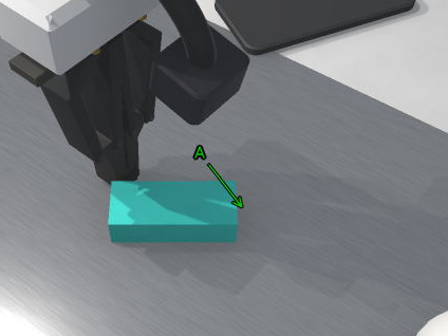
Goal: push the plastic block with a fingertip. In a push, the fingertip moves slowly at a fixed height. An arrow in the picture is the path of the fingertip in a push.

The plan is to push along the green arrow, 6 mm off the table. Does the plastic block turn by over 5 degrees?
Yes

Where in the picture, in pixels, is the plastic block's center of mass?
(173, 211)

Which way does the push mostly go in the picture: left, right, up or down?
down

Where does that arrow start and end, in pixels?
From (208, 164) to (241, 206)
